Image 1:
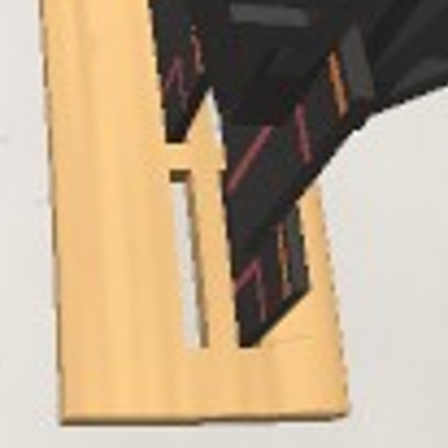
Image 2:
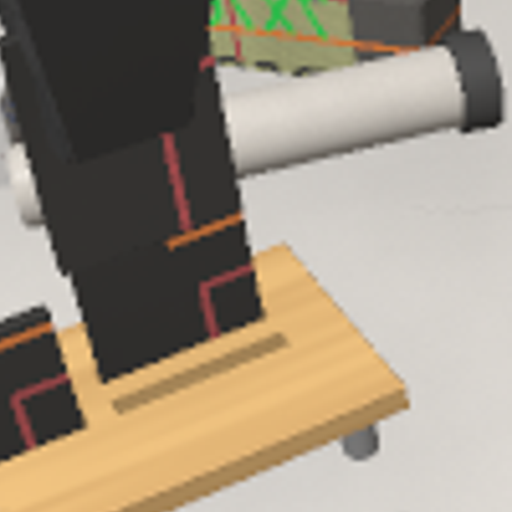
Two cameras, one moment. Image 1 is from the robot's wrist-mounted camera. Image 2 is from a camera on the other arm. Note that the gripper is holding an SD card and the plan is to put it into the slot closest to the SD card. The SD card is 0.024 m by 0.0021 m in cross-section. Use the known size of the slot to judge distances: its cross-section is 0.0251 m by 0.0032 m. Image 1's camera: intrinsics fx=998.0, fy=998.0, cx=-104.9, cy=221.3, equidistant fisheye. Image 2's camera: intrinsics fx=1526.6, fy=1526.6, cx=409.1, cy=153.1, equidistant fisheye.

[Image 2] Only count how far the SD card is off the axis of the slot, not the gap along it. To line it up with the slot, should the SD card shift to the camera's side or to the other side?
the other side
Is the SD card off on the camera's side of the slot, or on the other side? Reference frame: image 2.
the camera's side
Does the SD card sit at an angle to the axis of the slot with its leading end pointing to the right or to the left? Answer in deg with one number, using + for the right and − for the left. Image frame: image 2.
0
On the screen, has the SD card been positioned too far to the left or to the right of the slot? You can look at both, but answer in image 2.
It has been positioned too far to the left.
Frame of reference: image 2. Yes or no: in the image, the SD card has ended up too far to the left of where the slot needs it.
Yes
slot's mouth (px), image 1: [189, 255]
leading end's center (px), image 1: [232, 153]
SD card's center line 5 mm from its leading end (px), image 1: [245, 131]
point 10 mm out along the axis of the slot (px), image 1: [210, 223]
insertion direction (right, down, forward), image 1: [0.01, 0.41, 0.91]
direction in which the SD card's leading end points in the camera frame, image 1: [0.01, 0.40, 0.91]
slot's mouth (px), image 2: [200, 372]
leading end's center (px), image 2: [151, 239]
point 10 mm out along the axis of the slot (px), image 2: [186, 314]
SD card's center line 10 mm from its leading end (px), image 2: [135, 171]
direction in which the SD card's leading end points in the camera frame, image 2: [0.10, 0.83, 0.54]
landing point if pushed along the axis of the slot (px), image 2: [188, 383]
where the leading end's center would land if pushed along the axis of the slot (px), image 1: [180, 239]
